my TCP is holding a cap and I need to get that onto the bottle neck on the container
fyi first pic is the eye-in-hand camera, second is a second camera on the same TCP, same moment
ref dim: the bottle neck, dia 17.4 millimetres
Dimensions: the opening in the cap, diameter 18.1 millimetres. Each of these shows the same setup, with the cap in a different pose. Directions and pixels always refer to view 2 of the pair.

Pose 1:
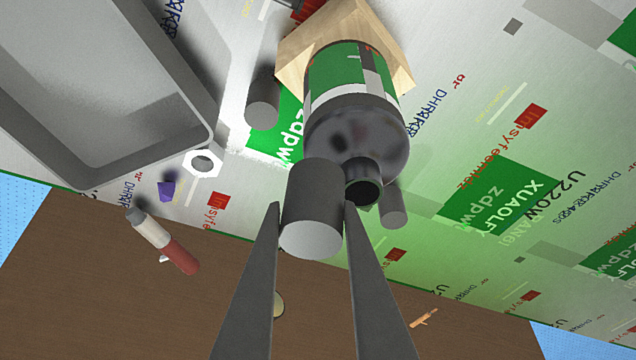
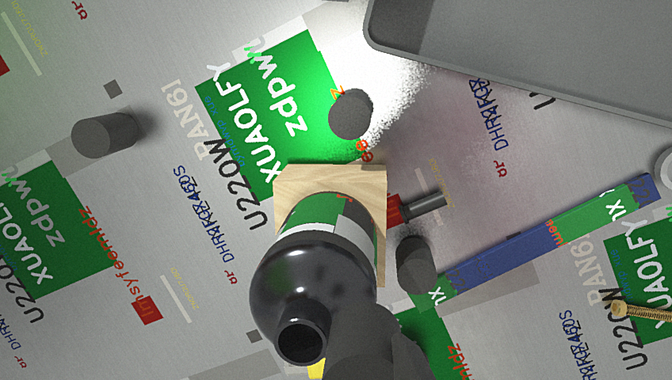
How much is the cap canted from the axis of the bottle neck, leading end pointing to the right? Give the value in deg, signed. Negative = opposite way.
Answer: -0.3
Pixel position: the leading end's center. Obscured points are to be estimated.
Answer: x=365, y=334
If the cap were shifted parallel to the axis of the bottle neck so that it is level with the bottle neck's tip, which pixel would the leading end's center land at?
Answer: x=365, y=328

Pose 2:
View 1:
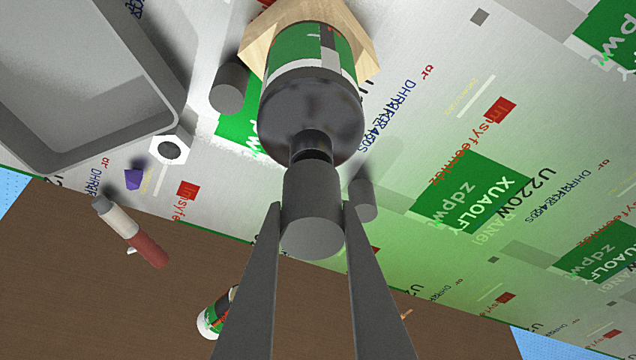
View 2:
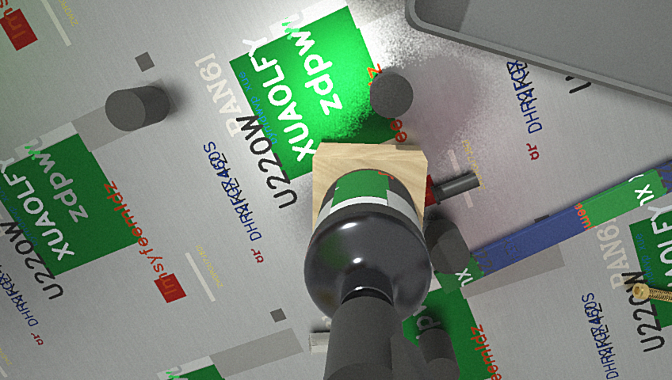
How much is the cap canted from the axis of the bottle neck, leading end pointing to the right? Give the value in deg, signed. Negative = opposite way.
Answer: 0.0
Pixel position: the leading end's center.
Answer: x=366, y=327
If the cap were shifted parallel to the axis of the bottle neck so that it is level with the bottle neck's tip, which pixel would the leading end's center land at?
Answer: x=366, y=311

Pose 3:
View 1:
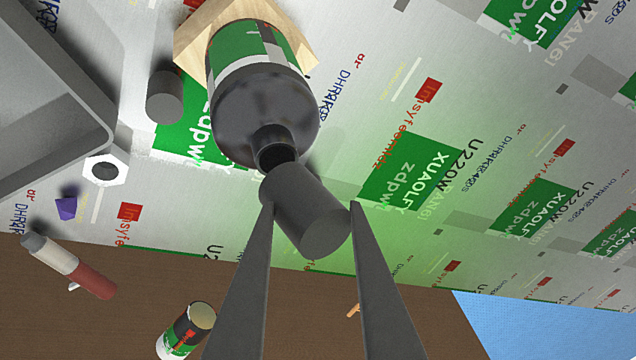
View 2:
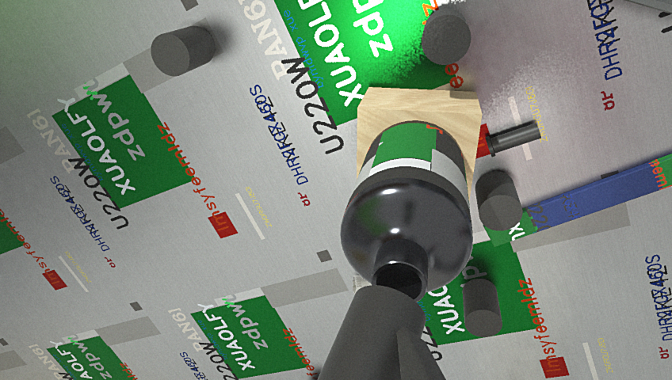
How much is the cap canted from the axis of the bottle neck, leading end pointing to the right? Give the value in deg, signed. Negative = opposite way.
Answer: 10.3
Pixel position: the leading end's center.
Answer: x=389, y=308
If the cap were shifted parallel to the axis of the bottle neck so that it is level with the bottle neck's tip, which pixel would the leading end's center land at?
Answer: x=393, y=280

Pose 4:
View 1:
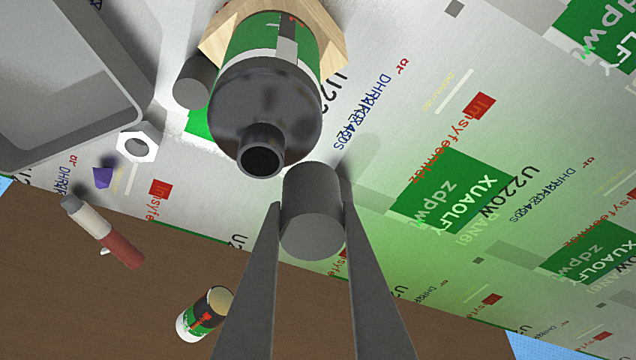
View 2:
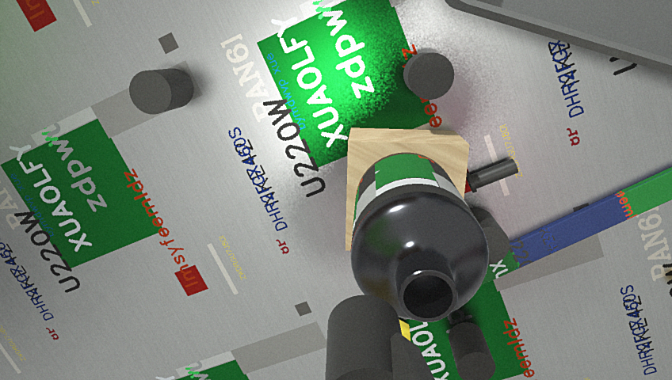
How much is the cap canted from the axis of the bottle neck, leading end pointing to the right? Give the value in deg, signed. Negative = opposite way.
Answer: -2.8
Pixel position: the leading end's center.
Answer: x=363, y=324
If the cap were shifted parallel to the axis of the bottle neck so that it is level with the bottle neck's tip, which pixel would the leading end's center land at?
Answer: x=363, y=320

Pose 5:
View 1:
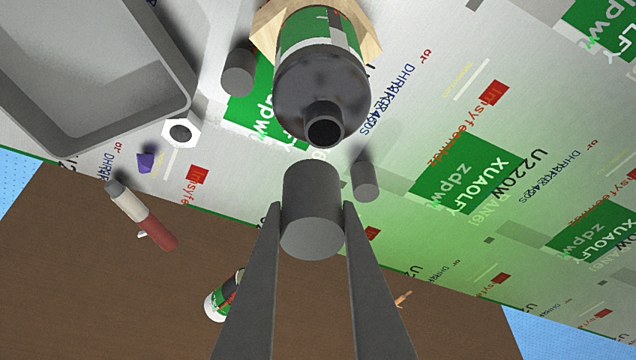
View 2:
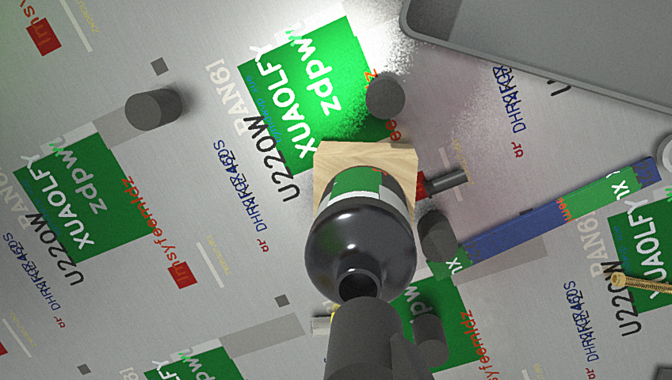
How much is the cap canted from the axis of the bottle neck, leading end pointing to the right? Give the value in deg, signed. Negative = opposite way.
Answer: -0.6
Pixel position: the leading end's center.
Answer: x=366, y=327
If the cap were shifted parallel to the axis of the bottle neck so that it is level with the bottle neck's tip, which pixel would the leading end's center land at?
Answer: x=367, y=278
